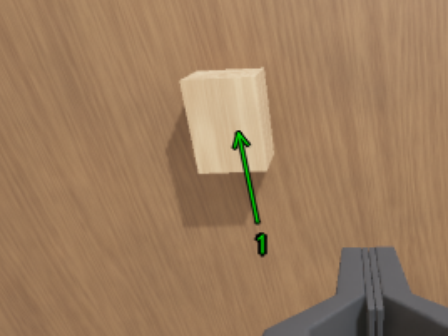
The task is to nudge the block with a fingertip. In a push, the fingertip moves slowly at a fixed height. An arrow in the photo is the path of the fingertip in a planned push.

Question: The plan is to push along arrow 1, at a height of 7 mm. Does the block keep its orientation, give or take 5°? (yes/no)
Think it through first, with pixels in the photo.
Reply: The push goes from [257, 222] to [238, 133].
In the photo, it goes mostly up.
The center of mass is at [231, 120]. Projected to the push's height, it's at [234, 117].
The push's line passes through the center of mass.
Pushing up, through the center of mass, slides it with almost no turn.
Answer: yes
